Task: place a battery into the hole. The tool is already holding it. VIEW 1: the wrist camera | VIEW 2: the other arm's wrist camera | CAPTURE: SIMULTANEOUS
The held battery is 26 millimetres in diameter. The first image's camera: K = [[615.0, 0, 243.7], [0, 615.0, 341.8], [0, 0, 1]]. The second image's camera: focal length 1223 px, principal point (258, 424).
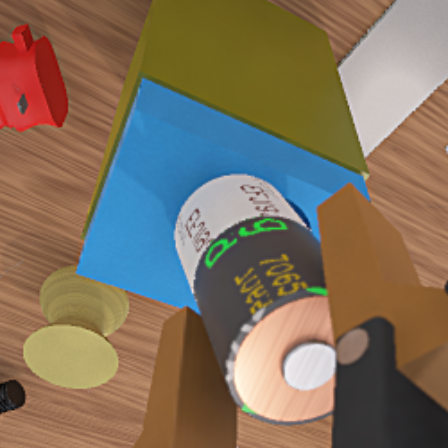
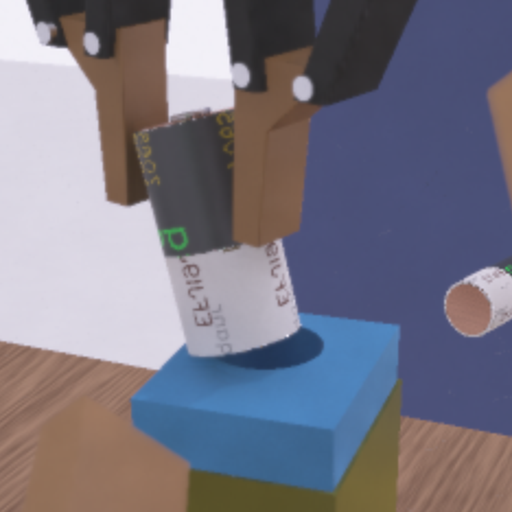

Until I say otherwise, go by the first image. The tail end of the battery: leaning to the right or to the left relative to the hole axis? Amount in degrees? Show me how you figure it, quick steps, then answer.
Tip at (233, 232)
50 mm back along its center line: (308, 362)
If it were straight, that would be at (234, 413)
The difference has a component of 73.7 px to the right
At about 6.31 px/mm, that's 73.7 / 6.31 = 11.7 mm
Its tail end leans asin(11.7 / 50) = 14° that way, so its tip points to the left
Answer: right, 14°
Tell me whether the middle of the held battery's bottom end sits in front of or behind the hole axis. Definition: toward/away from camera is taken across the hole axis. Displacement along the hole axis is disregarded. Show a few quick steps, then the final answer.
The first image: tip at (233, 232), hole at (254, 241)
The second image: tip at (244, 339), hole at (266, 344)
Let g be the gap along the axis, d the offset away from the first image's camera, and s the offset to the right in the first image
s ≈ -4.8 mm
In the first image it looks -2.3 mm out along the axis: 0.6 g + 0.8 d + 0.02 s = -2.3
In the second image it looks 1.2 mm out along the axis: 0.91 g + 0.05 d + 0.41 s = 1.2
Solving: g = 3.8 mm, d = -5.6 mm
Answer: in front
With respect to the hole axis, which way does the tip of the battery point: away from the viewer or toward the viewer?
away
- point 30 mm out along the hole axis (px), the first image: (259, 333)
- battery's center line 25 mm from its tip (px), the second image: (218, 231)
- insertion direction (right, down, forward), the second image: [0.01, 0.88, 0.47]
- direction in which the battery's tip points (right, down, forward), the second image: [0.23, 0.94, 0.27]
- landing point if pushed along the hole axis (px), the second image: (245, 355)
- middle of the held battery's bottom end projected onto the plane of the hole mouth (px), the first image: (233, 222)
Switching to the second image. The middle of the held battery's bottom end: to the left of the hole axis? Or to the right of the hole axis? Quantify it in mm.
left, 5.0 mm
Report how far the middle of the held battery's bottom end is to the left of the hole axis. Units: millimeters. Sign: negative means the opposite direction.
5.0
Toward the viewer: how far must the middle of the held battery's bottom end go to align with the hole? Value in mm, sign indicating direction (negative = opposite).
-5.4
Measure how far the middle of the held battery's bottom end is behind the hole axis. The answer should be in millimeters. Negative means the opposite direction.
-5.4
